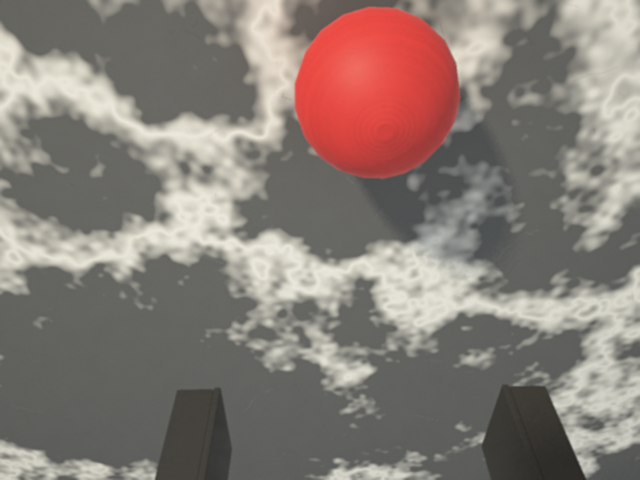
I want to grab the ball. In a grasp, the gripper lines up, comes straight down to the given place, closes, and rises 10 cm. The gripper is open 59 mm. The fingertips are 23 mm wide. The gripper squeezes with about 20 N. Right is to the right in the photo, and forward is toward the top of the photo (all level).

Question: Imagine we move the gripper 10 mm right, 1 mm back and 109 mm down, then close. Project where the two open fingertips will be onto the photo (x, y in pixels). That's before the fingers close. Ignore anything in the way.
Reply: (289, 178) and (438, 177)

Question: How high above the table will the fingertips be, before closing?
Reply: 39 mm

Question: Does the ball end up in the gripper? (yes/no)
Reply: no

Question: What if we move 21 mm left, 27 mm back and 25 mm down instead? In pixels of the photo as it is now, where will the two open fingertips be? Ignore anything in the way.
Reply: (175, 399) and (376, 397)

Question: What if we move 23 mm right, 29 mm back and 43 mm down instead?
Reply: (324, 352) and (504, 350)

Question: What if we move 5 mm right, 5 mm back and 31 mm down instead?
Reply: (260, 332) and (471, 330)

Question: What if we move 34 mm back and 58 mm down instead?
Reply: (259, 331) and (425, 329)

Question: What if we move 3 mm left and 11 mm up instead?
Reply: (204, 465) and (489, 461)
